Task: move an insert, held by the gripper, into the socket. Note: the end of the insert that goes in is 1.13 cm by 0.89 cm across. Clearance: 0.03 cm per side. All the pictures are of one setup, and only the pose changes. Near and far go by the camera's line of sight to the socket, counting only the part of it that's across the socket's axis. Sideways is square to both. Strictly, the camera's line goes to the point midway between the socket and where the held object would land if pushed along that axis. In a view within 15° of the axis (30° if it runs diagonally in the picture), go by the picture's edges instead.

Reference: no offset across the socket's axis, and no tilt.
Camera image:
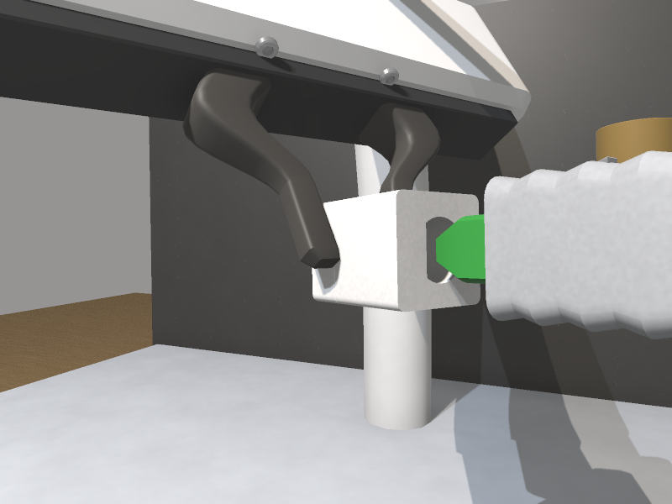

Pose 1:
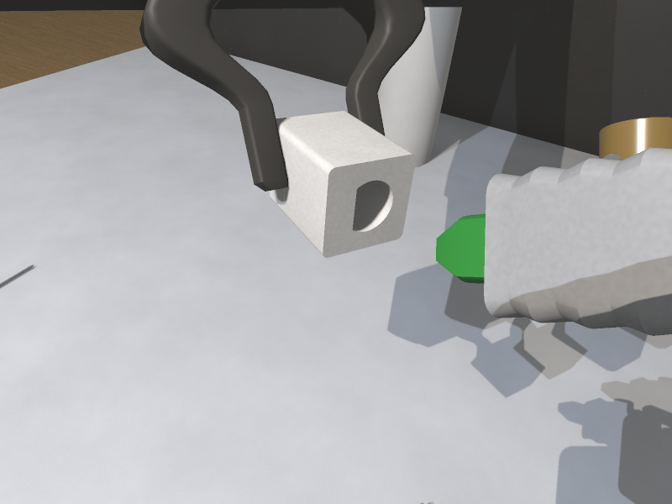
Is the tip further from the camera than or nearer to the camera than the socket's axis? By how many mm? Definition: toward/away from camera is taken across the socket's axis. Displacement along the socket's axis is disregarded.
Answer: 0 mm
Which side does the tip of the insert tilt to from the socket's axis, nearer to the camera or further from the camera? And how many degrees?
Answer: Further, 17°
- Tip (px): (441, 249)
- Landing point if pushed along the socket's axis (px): (377, 198)
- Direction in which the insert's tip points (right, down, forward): [-0.56, 0.01, 0.83]
